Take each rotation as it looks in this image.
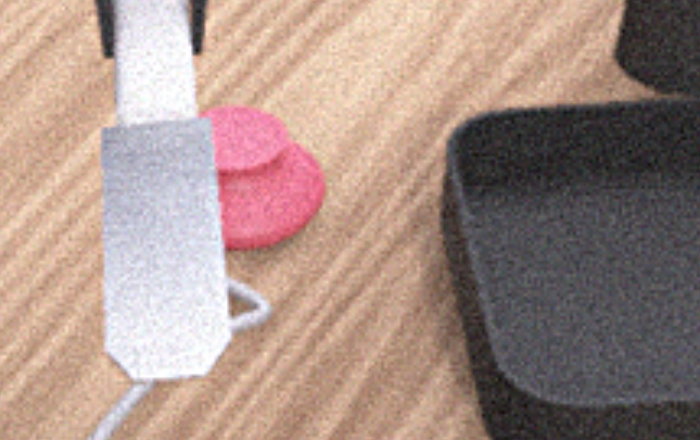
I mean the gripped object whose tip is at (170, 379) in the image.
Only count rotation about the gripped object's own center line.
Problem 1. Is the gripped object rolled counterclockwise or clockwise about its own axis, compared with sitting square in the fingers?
Counterclockwise
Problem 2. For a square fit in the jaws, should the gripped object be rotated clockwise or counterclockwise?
Clockwise
